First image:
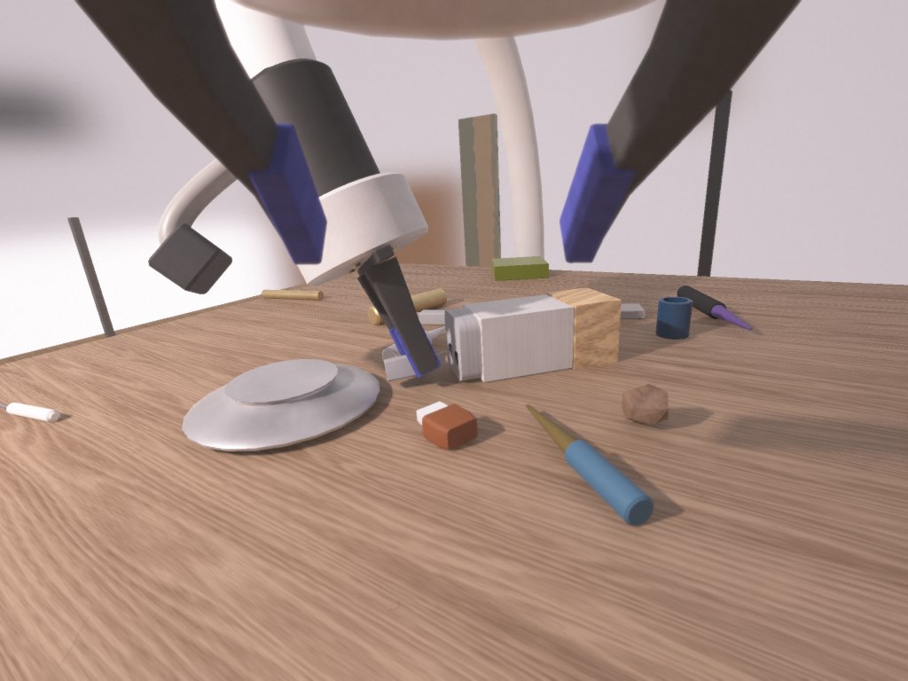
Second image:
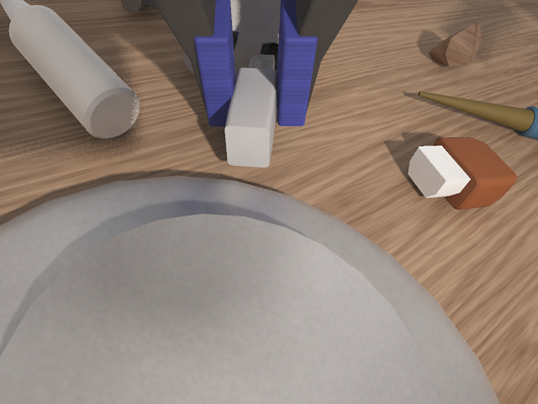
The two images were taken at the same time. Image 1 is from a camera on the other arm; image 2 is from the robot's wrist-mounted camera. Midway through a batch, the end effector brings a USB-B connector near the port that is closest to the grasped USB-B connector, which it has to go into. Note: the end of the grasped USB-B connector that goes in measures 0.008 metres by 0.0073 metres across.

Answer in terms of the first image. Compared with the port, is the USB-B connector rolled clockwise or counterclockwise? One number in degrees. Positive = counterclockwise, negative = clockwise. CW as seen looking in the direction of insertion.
14
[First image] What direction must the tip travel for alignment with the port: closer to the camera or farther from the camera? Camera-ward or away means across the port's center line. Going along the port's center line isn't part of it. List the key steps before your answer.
The first image: tip at [444, 358], port at [456, 357]
The second image: tip at [262, 65], port at [272, 56]
Let g be the gap along the axis, d the offset away from the first image's camera, and s the offset downward in the first image
s ≈ -0.8 mm
In the first image it looks 8.1 mm out along the axis: 0.98 g + 0.22 d = 8.1
In the second image it looks -2.8 mm across the axis (right is positive): -0.98 d + 0.2 s = -2.8
Solving: g = 7.7 mm, d = 2.7 mm
=> Closer
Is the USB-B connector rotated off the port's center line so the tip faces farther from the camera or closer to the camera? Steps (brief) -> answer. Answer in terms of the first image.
If it were straight, the USB-B connector would be seen about 79° from end-on
It's seen about 81° from end-on
Its tail end leans 81 - 79 = 2° farther from the camera, so its tip points closer to the camera
=> Closer
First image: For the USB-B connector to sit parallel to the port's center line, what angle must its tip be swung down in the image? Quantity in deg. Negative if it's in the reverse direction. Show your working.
Tip at [444, 358]
30 mm back along its center line: [398, 367]
If it were straight, that would be at [397, 365]
The difference has a component of 2.9 px down in the image
At about 1.58 px/mm, that's 2.9 / 1.58 = 1.8 mm
Its tail end leans asin(1.8 / 30) = 3° that way, so its tip points up in the image
=> 3
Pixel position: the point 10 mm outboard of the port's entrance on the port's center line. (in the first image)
[441, 359]
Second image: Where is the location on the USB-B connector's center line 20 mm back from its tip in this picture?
[255, 104]
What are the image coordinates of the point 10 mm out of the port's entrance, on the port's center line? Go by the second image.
[271, 71]
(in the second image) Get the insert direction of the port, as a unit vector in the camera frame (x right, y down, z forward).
[0.06, -0.70, 0.71]
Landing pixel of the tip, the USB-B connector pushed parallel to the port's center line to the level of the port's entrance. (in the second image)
[264, 54]
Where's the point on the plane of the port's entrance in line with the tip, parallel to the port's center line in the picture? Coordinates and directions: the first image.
[455, 356]
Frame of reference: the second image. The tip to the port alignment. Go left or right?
Right
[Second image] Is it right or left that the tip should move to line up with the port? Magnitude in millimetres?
2.8 mm right
